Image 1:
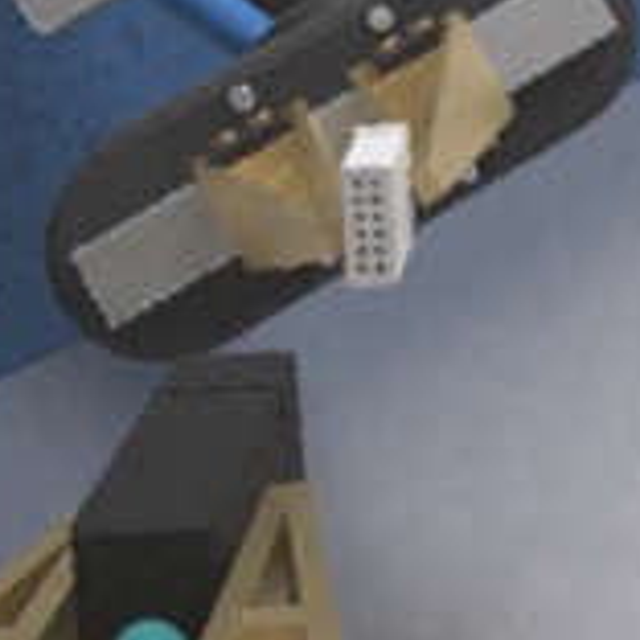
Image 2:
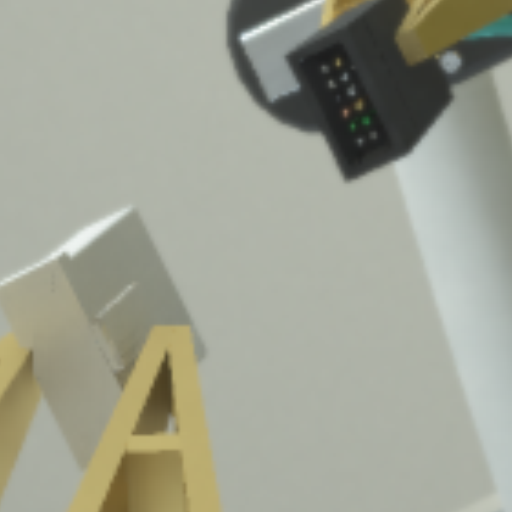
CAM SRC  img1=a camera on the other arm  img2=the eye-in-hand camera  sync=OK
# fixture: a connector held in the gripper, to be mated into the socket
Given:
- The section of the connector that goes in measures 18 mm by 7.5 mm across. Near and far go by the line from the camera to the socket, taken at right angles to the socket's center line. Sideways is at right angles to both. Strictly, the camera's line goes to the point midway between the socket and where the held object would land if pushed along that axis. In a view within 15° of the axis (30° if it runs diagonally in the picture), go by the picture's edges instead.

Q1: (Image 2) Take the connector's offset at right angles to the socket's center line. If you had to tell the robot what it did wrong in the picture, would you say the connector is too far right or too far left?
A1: I'd say it's too far left.
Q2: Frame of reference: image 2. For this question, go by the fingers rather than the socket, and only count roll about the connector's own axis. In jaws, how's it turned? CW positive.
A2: -26°
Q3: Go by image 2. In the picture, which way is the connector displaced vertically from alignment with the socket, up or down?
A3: Down
